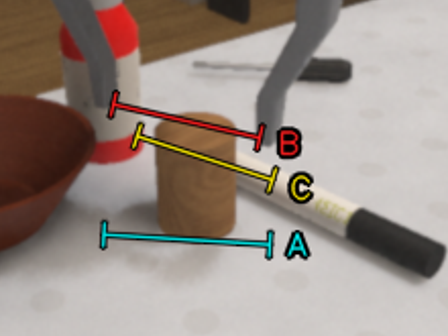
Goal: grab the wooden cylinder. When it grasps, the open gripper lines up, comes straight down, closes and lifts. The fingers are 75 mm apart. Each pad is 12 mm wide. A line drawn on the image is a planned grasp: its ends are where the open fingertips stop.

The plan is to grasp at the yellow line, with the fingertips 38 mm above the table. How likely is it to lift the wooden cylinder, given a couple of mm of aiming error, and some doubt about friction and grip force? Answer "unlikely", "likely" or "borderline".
likely
